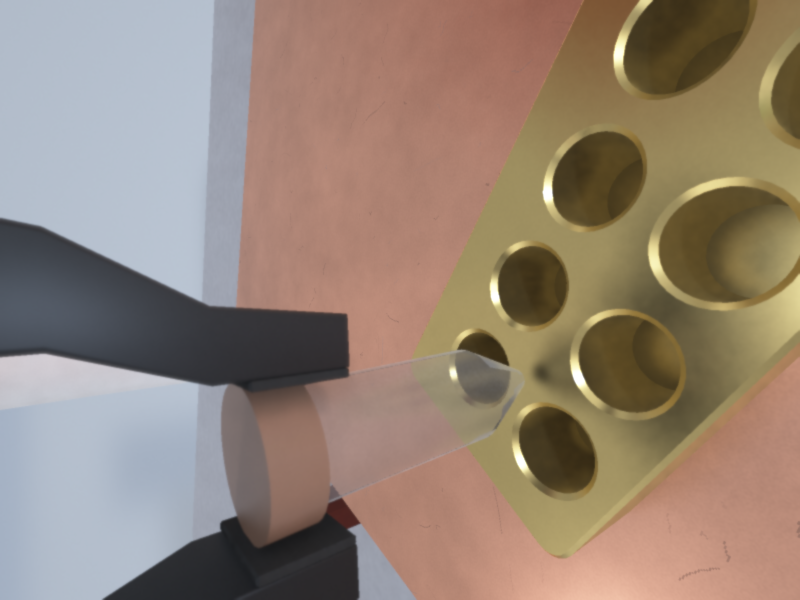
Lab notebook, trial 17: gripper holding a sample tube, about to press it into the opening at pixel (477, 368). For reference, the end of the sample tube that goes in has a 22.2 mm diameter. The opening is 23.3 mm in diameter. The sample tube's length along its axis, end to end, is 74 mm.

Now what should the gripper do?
Tilt the sample tube's tail end 2.4 degrees up in the image, pivoting on its tip. Move the sample tube 5 mm up in the image and 19 mm farther from the camera. Then guide it straight in.
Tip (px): [516, 379]
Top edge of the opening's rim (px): [469, 333]
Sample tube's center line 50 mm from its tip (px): [364, 424]
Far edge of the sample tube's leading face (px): [508, 380]
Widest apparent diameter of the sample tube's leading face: 21 px
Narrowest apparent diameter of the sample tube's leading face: 16 px
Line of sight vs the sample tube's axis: 39.4 degrees
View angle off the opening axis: 43.0 degrees
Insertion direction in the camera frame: [0.79, -0.03, 0.61]
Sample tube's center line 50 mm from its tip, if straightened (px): [364, 414]
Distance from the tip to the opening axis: 19 mm
